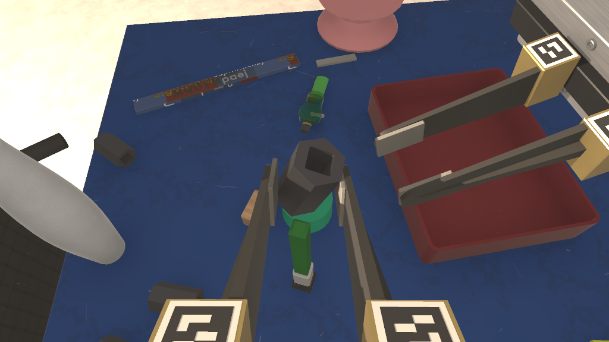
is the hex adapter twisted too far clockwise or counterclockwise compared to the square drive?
counterclockwise
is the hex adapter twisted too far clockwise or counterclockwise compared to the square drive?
counterclockwise
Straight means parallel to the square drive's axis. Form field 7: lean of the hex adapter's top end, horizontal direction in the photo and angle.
Right, 17°
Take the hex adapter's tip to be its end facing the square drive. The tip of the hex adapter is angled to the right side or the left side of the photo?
It is angled to the left side.
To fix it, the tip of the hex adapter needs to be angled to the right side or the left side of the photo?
It needs to be angled to the right side.
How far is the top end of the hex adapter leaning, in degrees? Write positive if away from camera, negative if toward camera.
-7°
